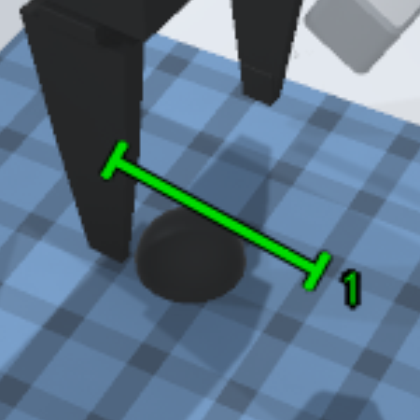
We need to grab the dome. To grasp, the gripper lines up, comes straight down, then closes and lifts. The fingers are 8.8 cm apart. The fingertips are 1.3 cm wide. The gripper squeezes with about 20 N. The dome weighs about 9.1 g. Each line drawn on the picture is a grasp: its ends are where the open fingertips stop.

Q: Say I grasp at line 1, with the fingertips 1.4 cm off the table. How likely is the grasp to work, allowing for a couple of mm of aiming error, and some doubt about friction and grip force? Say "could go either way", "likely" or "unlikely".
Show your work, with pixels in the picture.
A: Open fingertips: (114, 160) and (317, 271)
Way in: clear.
The fingers overlap it by 0.4 cm from their tips.
They meet a corner or a slope.
That's too steep for friction to hold.
Answer: unlikely
